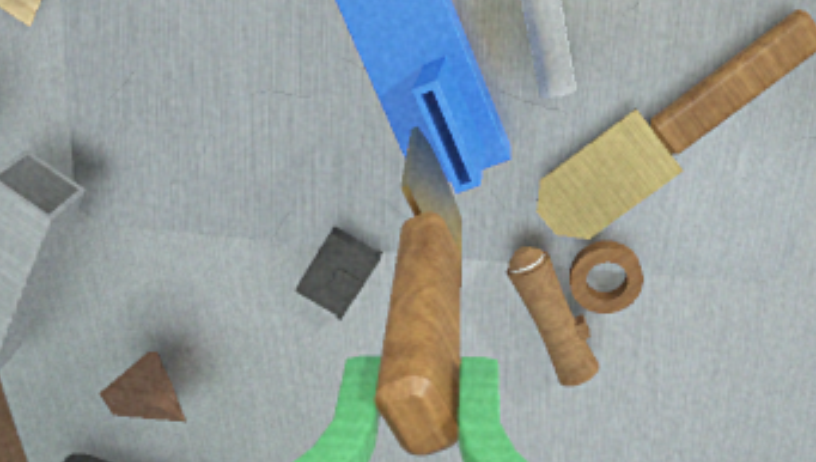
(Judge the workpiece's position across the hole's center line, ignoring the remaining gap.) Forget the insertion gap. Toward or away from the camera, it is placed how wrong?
Too far away from the camera
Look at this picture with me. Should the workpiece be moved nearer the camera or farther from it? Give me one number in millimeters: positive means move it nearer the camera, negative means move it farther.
+1.2 mm
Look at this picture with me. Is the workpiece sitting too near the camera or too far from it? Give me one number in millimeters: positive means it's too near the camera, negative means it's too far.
-1.2 mm
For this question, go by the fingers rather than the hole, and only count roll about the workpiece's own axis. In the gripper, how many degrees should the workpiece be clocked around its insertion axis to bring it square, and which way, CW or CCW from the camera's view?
24° CW
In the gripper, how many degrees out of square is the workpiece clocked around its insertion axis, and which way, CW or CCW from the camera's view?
24° CCW
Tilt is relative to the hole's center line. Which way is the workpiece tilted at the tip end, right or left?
Left
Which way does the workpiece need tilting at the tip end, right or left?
Right
